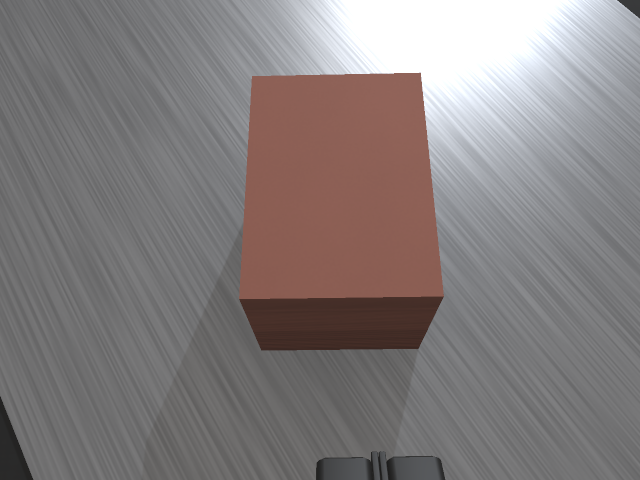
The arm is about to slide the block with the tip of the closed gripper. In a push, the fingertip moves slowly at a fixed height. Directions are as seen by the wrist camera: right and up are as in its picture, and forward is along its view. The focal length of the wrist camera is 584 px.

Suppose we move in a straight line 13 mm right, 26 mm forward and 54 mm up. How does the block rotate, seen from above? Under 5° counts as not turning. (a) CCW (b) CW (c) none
a

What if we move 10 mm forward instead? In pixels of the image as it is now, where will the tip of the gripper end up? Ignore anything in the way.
(373, 461)

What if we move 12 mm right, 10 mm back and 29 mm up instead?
(435, 358)

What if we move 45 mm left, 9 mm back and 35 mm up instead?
(171, 332)
